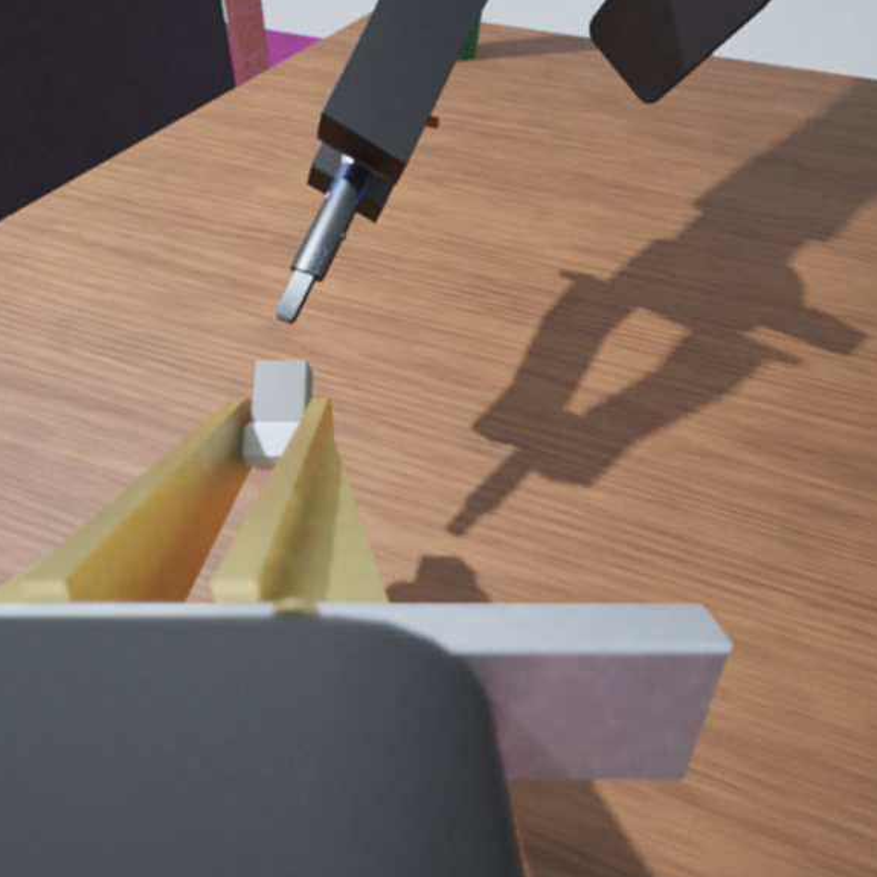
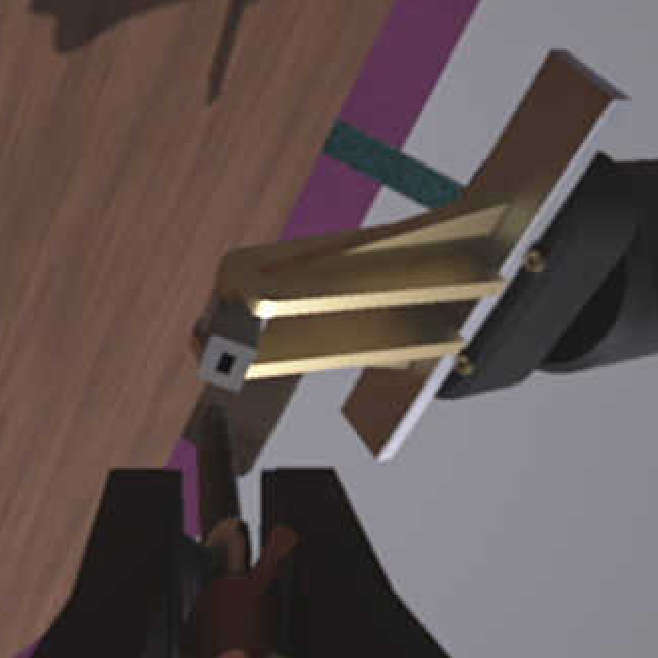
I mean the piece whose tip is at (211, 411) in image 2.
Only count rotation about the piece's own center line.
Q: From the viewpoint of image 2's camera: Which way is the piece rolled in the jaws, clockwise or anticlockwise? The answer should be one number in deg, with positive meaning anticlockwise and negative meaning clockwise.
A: -26
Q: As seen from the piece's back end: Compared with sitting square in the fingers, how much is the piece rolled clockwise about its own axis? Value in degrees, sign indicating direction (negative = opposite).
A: 26
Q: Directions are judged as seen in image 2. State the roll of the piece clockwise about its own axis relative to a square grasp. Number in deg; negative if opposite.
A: 26
